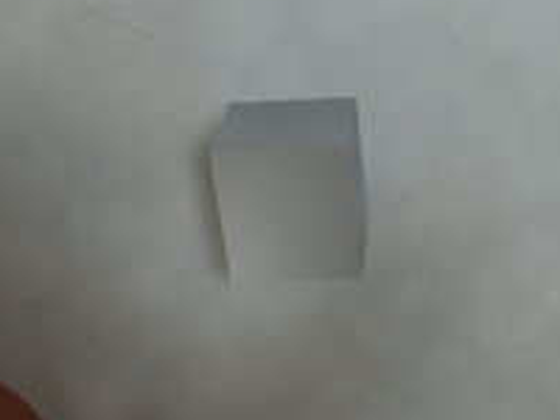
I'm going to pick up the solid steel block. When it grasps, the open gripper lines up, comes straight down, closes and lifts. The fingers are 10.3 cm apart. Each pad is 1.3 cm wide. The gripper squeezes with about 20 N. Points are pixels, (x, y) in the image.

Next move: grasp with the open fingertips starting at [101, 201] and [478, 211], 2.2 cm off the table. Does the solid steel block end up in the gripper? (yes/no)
yes
